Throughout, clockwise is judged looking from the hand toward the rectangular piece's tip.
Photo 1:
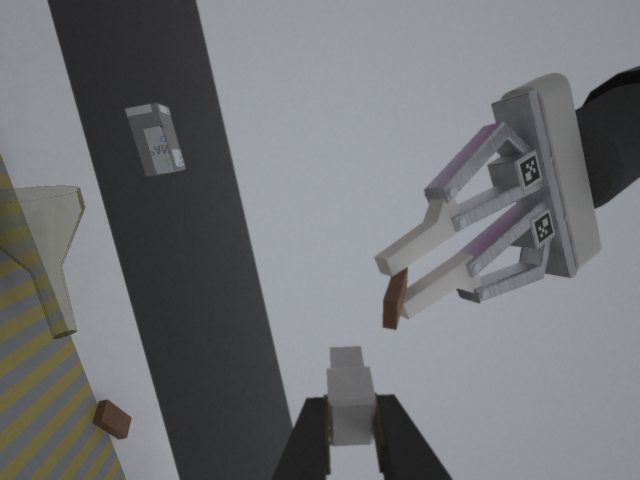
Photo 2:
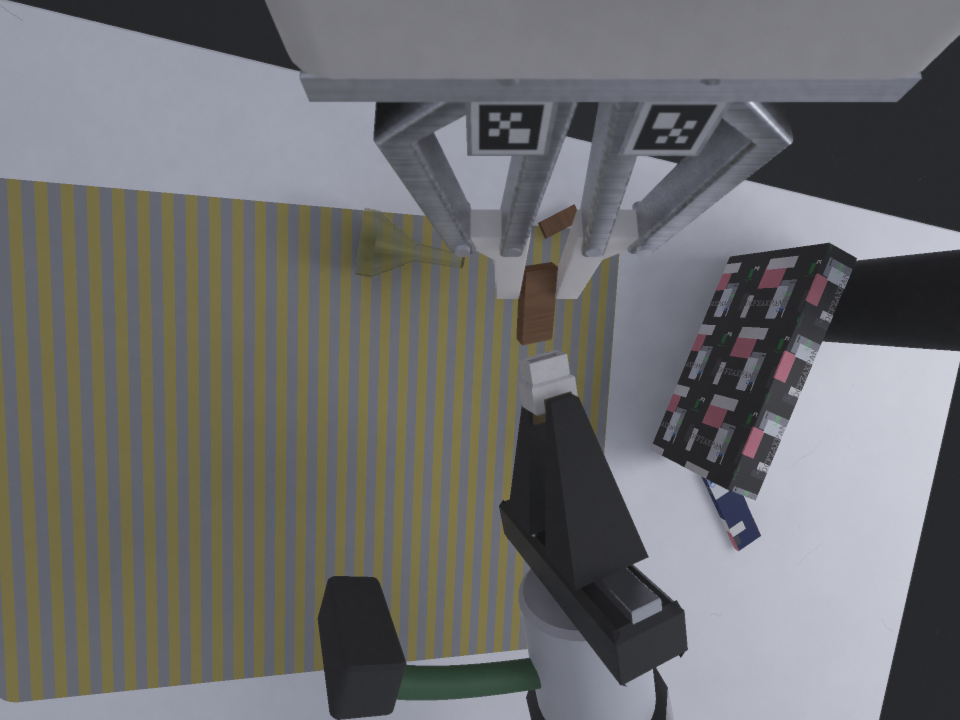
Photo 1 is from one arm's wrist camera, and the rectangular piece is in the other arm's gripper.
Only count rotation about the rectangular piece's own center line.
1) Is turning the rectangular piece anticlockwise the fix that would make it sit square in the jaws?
No
